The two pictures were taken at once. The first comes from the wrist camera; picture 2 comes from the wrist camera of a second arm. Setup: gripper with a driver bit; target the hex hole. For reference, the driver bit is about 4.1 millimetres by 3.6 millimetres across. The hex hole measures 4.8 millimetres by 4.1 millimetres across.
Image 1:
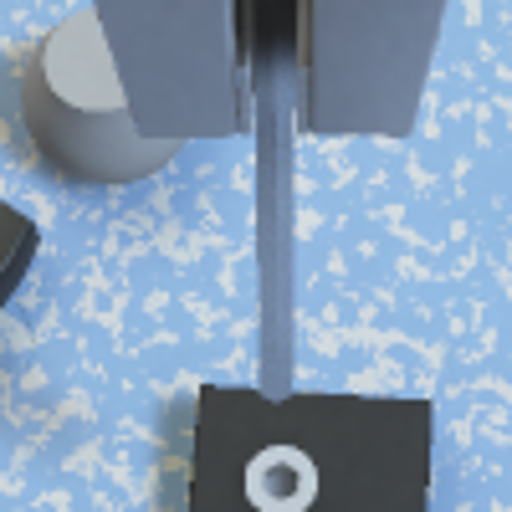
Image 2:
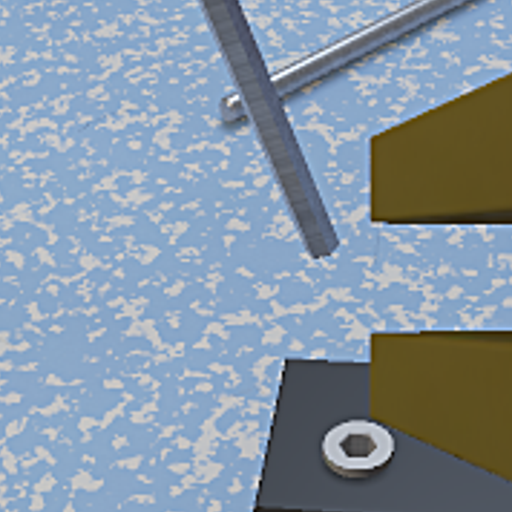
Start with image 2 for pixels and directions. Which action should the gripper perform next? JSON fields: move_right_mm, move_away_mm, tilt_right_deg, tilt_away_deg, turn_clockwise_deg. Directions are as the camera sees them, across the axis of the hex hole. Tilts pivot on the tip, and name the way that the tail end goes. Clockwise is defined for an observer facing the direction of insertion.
{"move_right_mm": 3.4, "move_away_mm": -0.1, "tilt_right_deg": 17, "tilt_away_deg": -2, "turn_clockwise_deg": 4}
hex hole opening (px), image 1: (281, 481)
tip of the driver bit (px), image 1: (276, 387)
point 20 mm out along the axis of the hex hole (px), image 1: (278, 442)
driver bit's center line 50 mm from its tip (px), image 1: (275, 79)
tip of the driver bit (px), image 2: (323, 249)
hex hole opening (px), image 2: (358, 445)
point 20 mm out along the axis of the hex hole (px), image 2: (355, 322)
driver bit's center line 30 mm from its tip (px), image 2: (230, 28)
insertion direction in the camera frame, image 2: [0.07, 0.77, 0.63]
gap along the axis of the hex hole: 31.0 mm
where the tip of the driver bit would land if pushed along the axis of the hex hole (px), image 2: (331, 445)
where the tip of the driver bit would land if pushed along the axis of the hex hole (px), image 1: (280, 453)
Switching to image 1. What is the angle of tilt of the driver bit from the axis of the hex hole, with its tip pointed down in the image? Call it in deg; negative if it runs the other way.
17.3
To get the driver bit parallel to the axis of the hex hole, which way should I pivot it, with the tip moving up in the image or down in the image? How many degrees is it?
up, 17.3°
